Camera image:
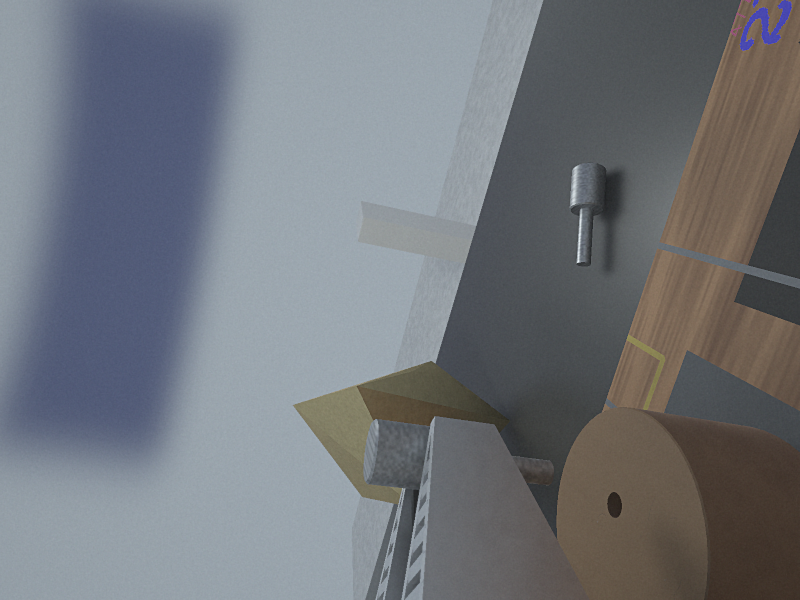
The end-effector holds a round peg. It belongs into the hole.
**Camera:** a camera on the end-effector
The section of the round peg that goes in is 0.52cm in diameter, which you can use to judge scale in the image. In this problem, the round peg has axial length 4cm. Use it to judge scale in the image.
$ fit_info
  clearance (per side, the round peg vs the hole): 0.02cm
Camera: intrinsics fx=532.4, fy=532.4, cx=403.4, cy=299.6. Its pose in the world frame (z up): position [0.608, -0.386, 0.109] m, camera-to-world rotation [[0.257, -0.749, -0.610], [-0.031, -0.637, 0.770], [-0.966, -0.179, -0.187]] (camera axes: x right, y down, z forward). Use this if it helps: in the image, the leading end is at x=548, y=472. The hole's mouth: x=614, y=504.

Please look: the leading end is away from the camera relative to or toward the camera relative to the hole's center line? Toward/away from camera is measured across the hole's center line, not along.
Toward
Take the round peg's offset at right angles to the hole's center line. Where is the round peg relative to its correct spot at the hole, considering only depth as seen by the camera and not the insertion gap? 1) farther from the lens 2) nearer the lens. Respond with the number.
2
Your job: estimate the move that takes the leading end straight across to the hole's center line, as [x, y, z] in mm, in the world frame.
[-4.4, -3.1, 0.0]
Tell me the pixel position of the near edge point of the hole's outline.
x=621, y=506
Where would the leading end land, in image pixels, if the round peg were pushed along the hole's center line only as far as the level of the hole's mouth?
x=619, y=482
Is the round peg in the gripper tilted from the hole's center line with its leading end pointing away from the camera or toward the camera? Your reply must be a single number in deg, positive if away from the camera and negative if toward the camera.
-1
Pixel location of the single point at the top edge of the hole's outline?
x=614, y=492
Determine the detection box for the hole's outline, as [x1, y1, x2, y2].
[607, 491, 621, 518]
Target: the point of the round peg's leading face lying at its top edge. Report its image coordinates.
x=548, y=460
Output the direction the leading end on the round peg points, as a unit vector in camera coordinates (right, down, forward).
[0.97, 0.17, 0.18]
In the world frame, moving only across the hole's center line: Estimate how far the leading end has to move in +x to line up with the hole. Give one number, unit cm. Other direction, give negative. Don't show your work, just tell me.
-0.44
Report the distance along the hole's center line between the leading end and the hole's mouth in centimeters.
1.75 cm
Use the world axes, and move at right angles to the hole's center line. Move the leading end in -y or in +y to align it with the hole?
-y
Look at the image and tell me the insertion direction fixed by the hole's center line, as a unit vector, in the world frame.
[0.00, 0.00, -1.00]
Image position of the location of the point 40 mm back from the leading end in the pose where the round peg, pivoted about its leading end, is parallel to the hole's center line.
x=369, y=449
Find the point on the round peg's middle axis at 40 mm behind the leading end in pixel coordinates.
x=369, y=450
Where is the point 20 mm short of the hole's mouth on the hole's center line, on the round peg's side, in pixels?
x=532, y=495
